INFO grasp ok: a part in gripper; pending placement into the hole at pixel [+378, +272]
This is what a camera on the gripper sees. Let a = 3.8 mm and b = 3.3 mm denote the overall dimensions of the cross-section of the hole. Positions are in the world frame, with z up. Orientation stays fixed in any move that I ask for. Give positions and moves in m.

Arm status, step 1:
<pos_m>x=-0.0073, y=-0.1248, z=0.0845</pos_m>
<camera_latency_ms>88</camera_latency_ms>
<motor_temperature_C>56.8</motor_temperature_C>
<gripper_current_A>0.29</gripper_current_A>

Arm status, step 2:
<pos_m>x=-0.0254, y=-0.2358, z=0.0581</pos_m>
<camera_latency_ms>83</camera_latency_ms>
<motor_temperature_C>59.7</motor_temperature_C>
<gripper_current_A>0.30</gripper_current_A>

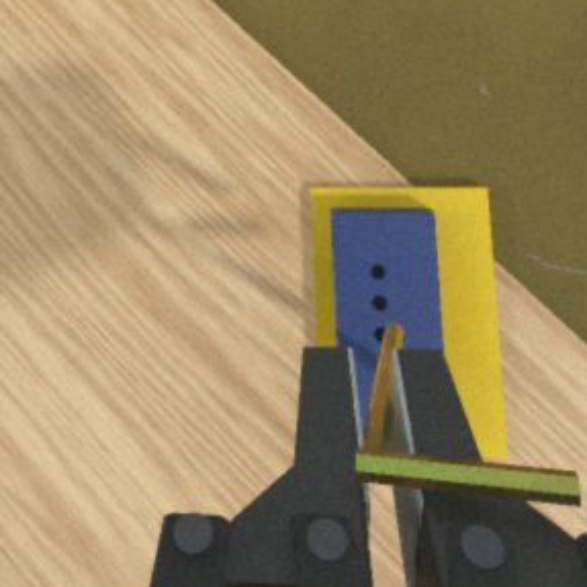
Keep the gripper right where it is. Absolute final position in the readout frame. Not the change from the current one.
x=-0.0254, y=-0.2358, z=0.0581

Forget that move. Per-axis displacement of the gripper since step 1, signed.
x=-0.0181, y=-0.1110, z=-0.0264
